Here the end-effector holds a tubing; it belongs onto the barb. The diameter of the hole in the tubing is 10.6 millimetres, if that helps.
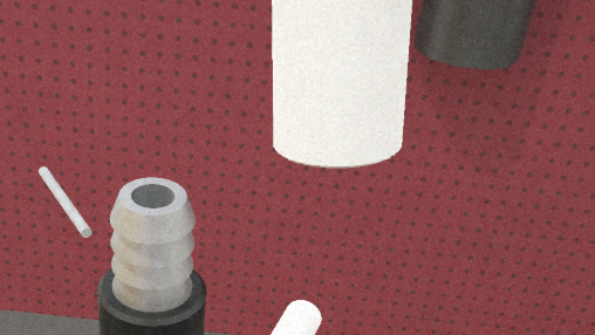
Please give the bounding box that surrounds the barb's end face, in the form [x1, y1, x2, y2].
[118, 177, 186, 215]

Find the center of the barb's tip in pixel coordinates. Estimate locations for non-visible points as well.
(152, 195)

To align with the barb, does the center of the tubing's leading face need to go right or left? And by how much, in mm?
19.5 mm left

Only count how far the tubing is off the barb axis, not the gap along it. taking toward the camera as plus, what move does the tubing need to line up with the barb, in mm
-5.4 mm

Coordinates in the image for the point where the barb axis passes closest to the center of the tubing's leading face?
(153, 105)

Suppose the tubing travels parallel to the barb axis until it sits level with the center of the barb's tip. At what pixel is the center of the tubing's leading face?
(321, 237)

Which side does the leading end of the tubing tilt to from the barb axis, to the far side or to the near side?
Near side

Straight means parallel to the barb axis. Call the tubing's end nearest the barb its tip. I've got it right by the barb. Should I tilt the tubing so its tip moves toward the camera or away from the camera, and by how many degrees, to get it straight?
Tip away from the camera, 10°

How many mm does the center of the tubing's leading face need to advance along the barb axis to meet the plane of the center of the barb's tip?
11.5 mm

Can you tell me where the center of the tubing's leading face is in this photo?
(337, 145)

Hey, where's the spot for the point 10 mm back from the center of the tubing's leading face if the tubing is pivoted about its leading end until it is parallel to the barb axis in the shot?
(353, 51)

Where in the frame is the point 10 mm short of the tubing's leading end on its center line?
(340, 45)

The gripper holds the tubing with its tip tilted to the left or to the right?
The tip is tilted to the right.
